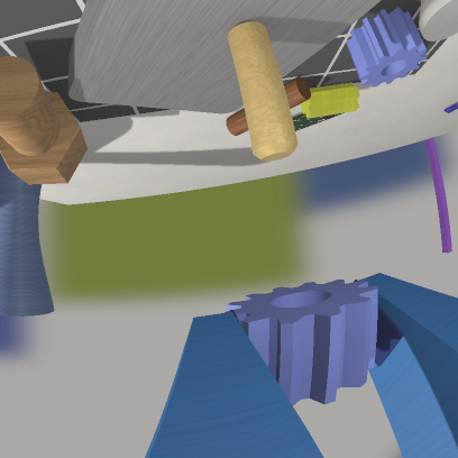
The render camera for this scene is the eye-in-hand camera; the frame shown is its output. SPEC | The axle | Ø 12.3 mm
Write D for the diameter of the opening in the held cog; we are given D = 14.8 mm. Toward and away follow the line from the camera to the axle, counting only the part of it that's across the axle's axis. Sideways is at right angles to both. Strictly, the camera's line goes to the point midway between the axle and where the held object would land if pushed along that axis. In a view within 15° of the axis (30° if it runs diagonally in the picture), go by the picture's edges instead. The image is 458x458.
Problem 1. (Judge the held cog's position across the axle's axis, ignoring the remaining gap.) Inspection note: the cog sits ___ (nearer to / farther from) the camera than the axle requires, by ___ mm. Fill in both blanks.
Nearer to, 3.3 mm
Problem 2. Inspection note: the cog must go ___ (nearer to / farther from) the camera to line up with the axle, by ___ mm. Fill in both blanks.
Farther from, 3.3 mm
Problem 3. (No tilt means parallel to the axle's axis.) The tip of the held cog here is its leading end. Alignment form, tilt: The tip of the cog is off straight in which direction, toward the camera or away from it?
The tip is off straight by 3° toward the camera.
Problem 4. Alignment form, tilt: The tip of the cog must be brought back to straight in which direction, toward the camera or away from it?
The tip must be brought back 3° away from the camera.
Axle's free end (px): (276, 156)
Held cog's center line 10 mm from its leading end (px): (301, 337)
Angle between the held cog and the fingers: 54°
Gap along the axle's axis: 35.6 mm
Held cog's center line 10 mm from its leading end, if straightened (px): (301, 338)
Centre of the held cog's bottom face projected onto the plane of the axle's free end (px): (285, 152)
